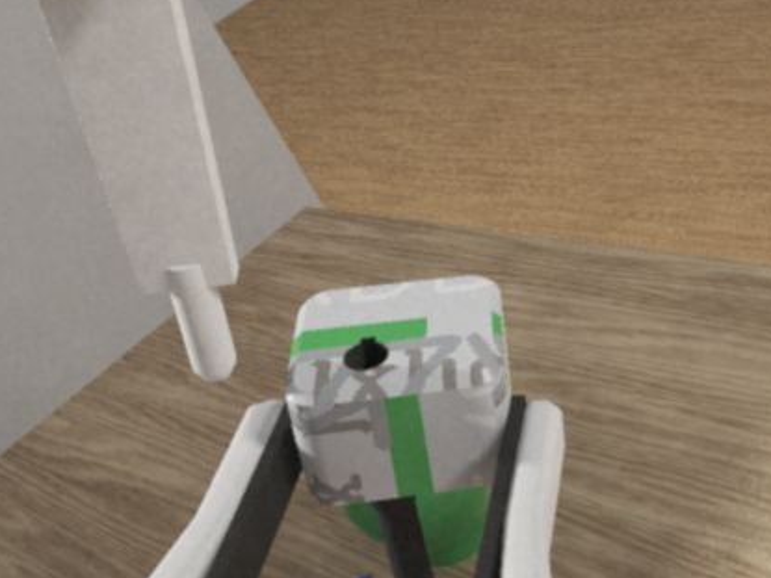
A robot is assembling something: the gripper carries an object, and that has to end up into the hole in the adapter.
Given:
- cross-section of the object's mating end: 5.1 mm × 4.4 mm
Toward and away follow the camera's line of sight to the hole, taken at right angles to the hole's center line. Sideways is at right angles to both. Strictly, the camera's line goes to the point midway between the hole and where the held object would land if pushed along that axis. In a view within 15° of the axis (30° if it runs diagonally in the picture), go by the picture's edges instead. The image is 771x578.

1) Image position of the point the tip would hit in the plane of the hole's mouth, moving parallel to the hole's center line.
[218, 373]
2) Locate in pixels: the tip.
[217, 372]
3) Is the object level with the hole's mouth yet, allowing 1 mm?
Yes
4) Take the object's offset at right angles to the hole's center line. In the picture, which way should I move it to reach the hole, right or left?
right
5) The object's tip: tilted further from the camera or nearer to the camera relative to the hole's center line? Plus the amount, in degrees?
1° further
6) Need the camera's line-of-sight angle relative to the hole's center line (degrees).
51
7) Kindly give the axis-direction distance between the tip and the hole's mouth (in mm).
0
